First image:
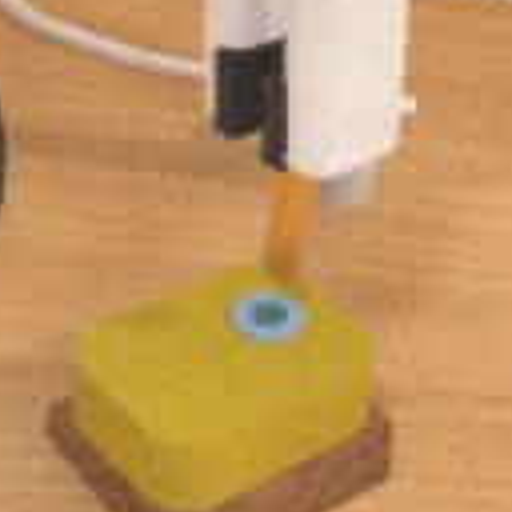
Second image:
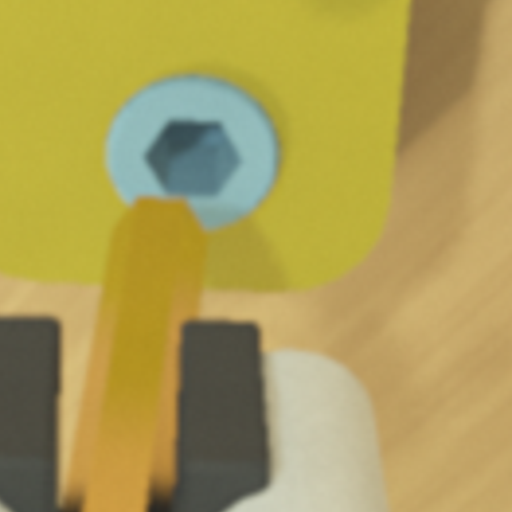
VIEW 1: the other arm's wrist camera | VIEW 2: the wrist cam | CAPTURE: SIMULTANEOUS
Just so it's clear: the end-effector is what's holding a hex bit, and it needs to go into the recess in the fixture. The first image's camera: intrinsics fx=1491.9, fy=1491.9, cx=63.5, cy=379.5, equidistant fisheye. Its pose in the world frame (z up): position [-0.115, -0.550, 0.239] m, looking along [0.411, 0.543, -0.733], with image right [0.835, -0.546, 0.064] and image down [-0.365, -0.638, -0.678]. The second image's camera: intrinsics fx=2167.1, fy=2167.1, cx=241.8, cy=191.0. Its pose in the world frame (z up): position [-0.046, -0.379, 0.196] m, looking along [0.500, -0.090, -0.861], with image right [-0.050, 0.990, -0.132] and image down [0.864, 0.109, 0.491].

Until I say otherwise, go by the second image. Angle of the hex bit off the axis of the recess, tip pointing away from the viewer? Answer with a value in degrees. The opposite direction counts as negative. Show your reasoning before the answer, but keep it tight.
Tip at [161, 228]
30 mm back along its center line: [127, 456]
If it were straight, that would be at [144, 444]
The difference has a component of 12.8 px away from the viewer
At about 11.22 px/mm, that's 12.8 / 11.22 = 1.1 mm
Its tail end leans asin(1.1 / 30) = 2° that way, so its tip points toward the viewer
Answer: -2
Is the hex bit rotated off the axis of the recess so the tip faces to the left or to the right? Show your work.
Tip at [161, 228]
30 mm back along its center line: [127, 456]
If it were straight, that would be at [144, 444]
The difference has a component of 16.6 px to the left
At about 13.95 px/mm, that's 16.6 / 13.95 = 1.2 mm
Its tail end leans asin(1.2 / 30) = 2° that way, so its tip points to the right
Answer: Right
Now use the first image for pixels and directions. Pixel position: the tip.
[280, 272]
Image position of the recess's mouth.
[268, 313]
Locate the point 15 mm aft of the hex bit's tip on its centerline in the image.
[291, 210]
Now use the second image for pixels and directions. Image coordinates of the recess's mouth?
[192, 158]
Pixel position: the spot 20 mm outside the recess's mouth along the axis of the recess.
[186, 280]
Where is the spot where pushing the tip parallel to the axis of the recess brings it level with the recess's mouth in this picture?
[166, 158]
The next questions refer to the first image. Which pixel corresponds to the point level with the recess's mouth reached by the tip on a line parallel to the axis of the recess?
[275, 319]
